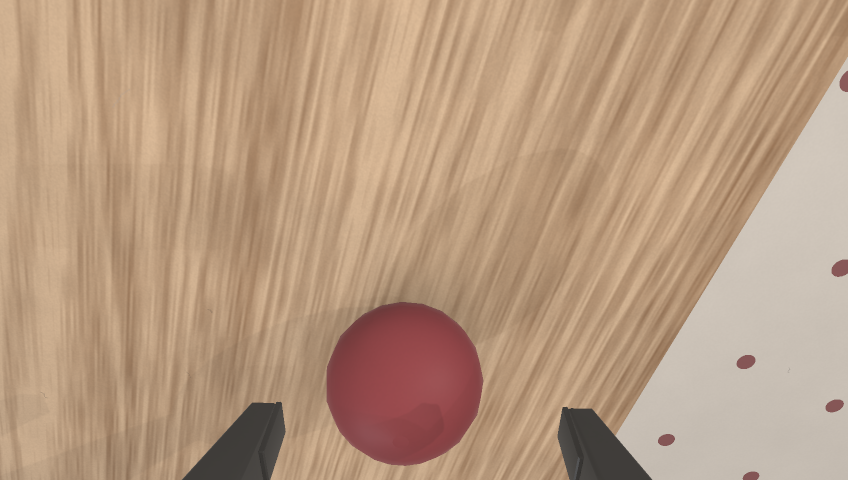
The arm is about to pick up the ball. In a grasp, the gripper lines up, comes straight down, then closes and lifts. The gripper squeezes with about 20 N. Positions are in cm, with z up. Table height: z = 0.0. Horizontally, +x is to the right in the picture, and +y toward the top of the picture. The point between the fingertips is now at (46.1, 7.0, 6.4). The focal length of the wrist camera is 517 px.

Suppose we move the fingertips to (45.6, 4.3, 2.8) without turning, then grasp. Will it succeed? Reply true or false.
true
